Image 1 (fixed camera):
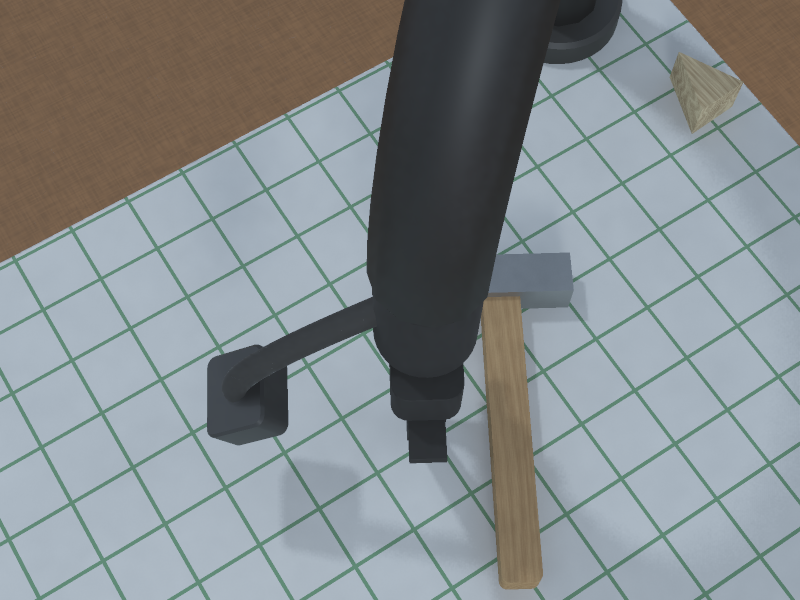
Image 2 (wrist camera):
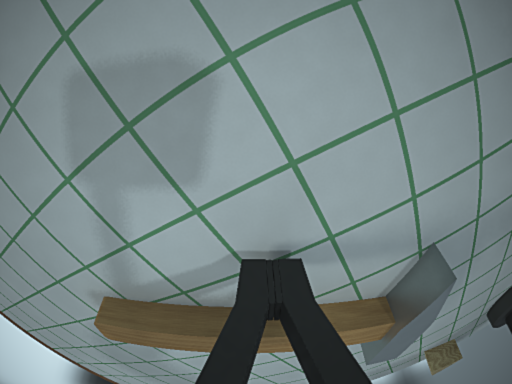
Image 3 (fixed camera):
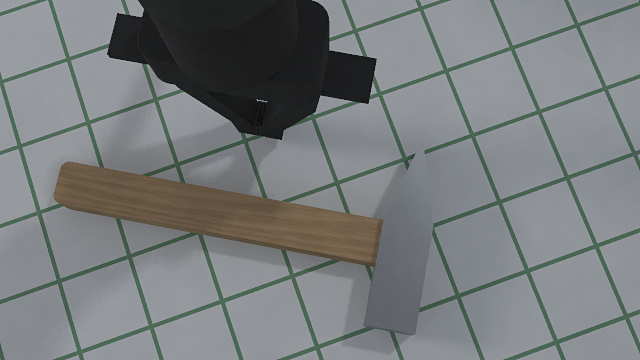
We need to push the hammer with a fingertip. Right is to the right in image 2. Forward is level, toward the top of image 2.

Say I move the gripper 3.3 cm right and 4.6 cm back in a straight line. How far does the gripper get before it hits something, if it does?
About 4.5 cm
